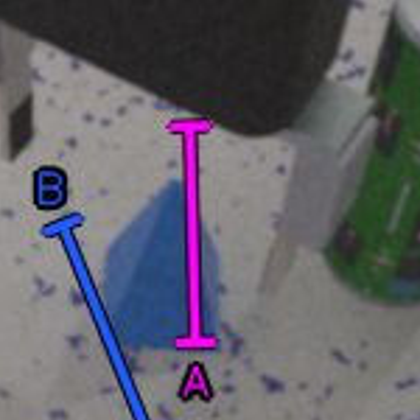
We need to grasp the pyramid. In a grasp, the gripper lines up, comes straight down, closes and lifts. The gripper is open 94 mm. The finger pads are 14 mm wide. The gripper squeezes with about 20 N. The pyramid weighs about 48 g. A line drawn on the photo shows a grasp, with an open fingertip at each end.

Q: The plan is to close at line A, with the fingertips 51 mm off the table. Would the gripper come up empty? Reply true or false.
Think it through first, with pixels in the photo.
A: Open fingertips: (195, 342) and (189, 126)
Way in: clear.
The fingers overlap it by 20 mm from their tips.
Width at the pads: 15 mm
Once gripped, the pads press on it about 15° from head-on.
Weight: about 48 g
Center of mass: (165, 270), 4 mm horizontally from the middle of where it's gripped
The pads can hold that.
Answer: false
